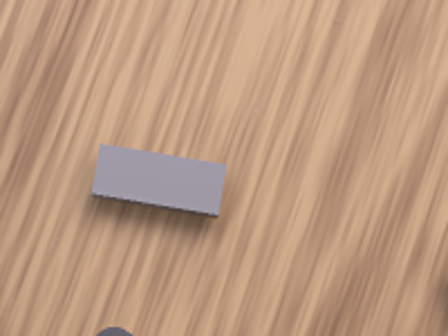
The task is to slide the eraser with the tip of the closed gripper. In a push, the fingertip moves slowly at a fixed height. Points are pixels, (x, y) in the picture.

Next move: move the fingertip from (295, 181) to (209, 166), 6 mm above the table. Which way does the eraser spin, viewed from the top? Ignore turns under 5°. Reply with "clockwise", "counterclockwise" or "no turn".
counterclockwise

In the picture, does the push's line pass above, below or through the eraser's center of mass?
Above it

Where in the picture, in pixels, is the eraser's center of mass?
(159, 181)

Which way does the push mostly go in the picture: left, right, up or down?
left
